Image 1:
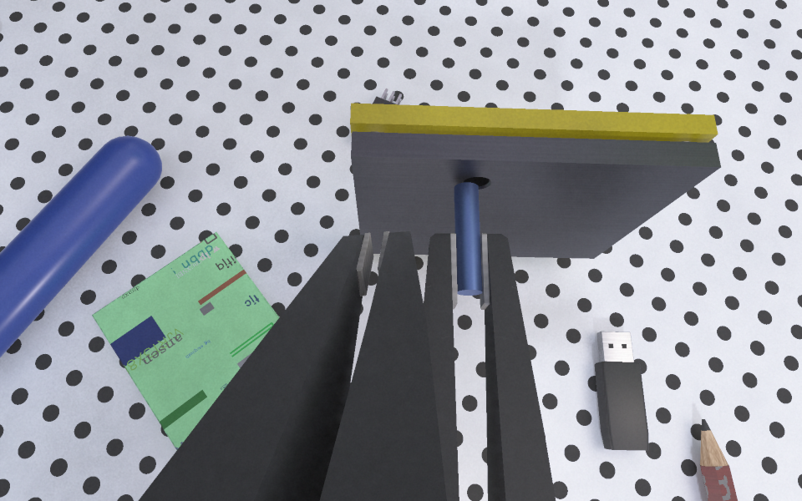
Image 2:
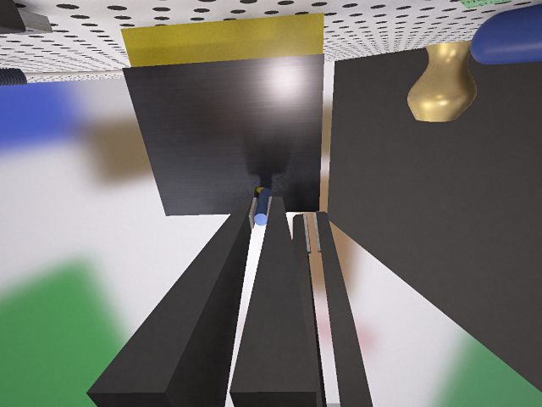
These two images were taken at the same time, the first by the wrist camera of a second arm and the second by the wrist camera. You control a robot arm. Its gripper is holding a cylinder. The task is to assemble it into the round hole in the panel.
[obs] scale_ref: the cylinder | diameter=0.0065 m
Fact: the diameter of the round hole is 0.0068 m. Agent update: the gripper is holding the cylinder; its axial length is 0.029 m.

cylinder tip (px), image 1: [466, 187]
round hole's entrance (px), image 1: [476, 183]
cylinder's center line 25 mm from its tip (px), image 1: [468, 278]
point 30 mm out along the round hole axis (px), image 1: [480, 292]
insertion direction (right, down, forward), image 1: [0.01, -0.95, 0.31]
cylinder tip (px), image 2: [265, 193]
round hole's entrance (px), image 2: [260, 193]
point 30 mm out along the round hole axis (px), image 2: [254, 220]
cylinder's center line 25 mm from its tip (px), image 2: [261, 215]
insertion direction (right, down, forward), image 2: [0.04, -0.46, 0.89]
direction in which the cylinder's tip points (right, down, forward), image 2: [0.04, -0.46, 0.89]
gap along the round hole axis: 1.2 mm
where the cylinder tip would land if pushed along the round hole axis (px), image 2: [265, 192]
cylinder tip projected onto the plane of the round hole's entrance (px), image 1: [465, 183]
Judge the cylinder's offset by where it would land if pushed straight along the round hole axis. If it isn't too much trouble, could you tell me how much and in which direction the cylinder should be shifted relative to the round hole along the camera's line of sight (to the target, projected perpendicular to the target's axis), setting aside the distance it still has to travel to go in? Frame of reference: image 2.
1.0 mm away from the camera
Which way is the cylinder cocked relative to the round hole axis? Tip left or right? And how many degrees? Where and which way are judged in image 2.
0 degrees
